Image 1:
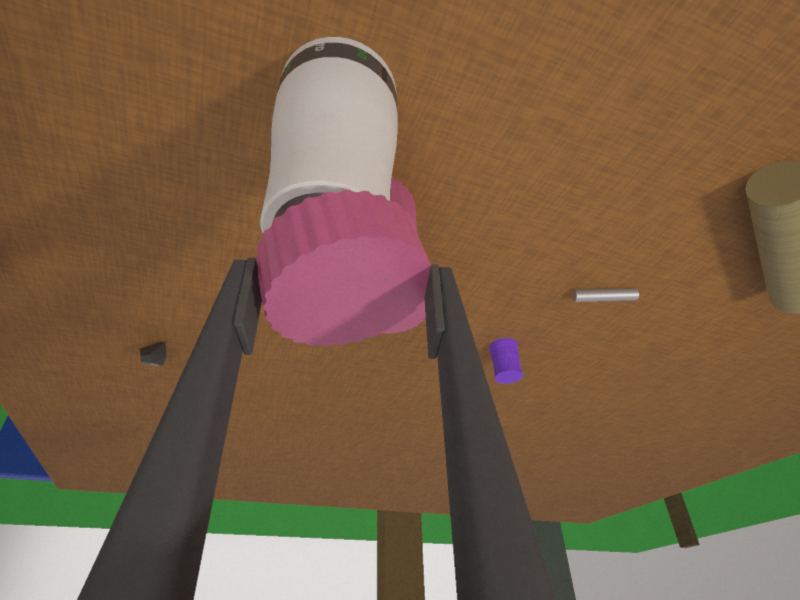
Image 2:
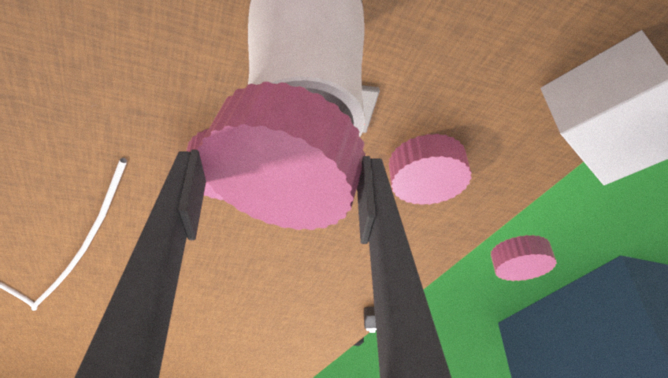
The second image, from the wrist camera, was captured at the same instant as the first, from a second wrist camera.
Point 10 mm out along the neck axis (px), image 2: (304, 150)
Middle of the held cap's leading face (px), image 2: (291, 142)
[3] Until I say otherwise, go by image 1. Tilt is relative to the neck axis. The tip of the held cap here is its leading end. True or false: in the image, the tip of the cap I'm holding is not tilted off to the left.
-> False
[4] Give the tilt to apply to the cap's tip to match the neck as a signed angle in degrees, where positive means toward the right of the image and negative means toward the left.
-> +15°
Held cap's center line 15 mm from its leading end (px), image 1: (350, 294)
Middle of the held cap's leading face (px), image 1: (338, 253)
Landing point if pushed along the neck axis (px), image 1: (339, 234)
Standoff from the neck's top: 7 mm
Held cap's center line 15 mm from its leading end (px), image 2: (275, 180)
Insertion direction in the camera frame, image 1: [-0.02, -0.80, 0.59]
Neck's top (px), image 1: (326, 233)
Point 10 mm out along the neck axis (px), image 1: (323, 259)
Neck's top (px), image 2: (304, 125)
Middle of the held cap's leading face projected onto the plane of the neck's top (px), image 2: (292, 124)
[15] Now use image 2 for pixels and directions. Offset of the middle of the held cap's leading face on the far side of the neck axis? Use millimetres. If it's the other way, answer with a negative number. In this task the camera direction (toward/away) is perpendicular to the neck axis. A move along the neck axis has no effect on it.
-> 0
